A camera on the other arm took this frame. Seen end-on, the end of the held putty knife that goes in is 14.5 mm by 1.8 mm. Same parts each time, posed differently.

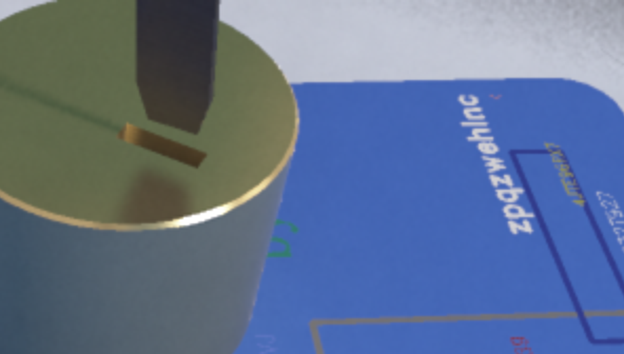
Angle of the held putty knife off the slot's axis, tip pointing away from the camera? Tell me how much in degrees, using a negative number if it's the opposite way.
3.5
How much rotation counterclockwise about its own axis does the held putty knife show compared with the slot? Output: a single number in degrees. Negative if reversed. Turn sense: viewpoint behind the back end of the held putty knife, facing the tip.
0.0
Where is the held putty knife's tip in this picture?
[173, 125]
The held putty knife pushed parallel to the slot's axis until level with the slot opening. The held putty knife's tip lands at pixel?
[169, 152]

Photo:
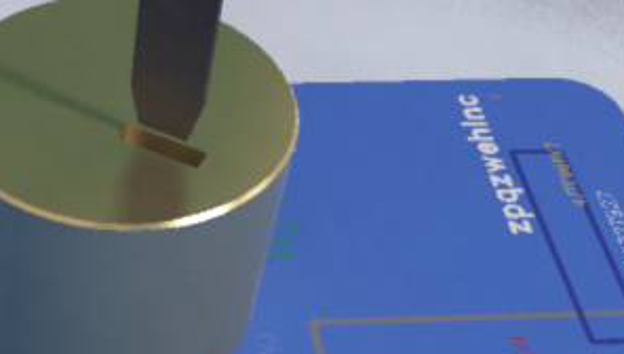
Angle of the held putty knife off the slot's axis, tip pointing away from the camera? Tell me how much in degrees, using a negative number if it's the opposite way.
0.0
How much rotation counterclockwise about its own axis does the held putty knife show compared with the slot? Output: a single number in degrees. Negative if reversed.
0.0
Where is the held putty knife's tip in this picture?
[163, 131]
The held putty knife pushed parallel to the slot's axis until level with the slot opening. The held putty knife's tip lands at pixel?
[161, 145]
